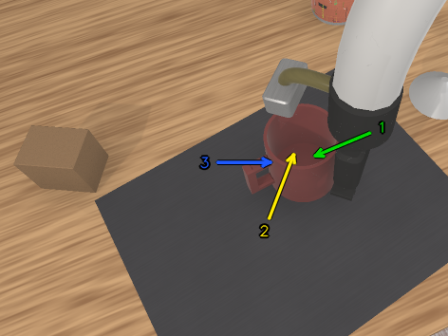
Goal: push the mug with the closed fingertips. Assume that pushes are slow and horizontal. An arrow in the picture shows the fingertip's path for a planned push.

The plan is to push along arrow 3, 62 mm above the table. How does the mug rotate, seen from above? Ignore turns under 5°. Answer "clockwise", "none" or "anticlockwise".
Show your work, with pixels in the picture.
The push goes from (217, 162) to (270, 162).
In the picture, it goes mostly right.
The center of mass is at (297, 159). Projected to the push's height, it's at (297, 146).
The push's line passes below the center of mass.
Pushing right, below the center of mass, turns it counterclockwise.
Answer: anticlockwise
